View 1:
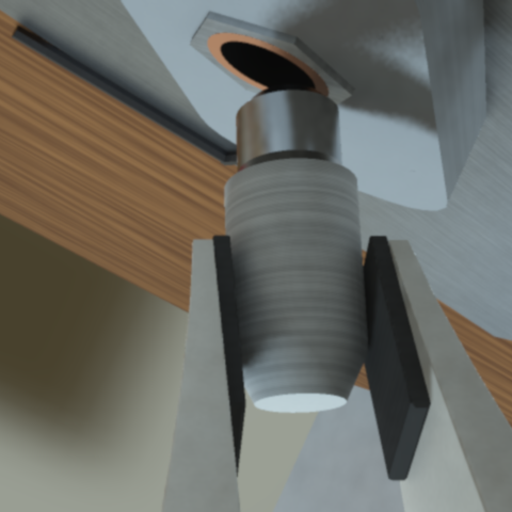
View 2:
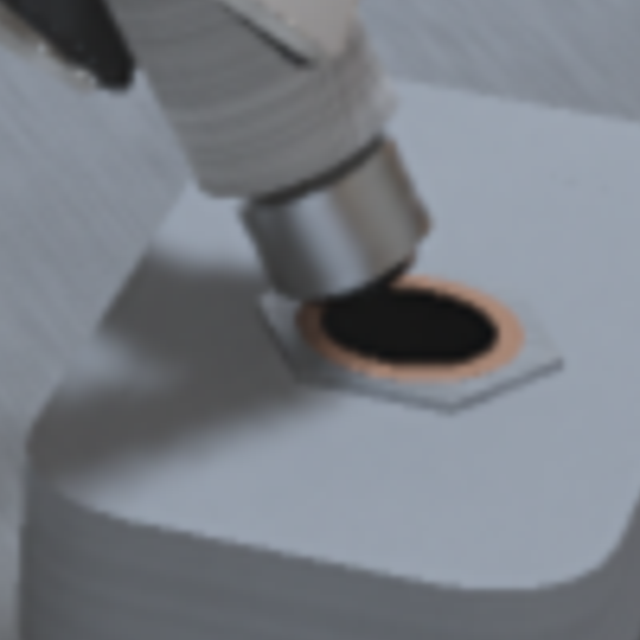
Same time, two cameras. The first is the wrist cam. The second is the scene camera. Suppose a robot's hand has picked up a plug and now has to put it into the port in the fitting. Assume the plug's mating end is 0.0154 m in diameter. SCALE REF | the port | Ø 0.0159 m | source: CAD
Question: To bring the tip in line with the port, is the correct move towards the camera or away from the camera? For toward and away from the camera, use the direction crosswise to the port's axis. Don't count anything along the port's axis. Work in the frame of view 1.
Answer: away
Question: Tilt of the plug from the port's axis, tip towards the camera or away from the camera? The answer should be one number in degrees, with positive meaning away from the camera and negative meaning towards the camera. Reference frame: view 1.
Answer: 15
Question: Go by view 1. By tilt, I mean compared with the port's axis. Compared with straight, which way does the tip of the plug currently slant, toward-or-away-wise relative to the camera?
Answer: Away from the camera
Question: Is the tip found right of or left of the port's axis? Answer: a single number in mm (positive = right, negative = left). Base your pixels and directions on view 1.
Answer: 5
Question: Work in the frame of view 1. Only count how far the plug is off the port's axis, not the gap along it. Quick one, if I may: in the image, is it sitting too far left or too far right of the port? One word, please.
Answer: right
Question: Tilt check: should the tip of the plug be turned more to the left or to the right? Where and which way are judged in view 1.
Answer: right
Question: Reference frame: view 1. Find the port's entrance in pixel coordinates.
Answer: [267, 69]
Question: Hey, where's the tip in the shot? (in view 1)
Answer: [286, 102]
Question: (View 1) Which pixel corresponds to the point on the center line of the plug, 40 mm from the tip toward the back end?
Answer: [298, 358]
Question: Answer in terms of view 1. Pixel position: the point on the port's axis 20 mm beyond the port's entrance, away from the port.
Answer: [212, 186]
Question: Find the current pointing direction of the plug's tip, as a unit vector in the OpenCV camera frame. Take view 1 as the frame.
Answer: [0.00, -0.96, 0.29]
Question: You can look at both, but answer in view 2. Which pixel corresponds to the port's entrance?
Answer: [409, 327]
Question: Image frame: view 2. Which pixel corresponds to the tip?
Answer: [363, 275]
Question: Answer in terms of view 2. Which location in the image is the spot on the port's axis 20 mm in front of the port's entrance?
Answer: [424, 123]
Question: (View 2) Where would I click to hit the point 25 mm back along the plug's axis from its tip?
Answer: [245, 33]
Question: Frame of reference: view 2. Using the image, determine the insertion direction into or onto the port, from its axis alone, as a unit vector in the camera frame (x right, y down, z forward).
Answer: [-0.02, 0.94, 0.34]
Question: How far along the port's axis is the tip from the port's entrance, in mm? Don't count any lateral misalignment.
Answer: 4 mm
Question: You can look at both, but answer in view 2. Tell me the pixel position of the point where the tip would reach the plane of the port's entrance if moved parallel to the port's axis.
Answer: [360, 311]
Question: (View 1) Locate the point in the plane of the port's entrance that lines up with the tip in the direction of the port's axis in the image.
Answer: [296, 80]
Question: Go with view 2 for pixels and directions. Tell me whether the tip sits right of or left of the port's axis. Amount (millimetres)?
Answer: left, 4 mm
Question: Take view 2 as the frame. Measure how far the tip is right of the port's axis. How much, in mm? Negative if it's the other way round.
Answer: -4
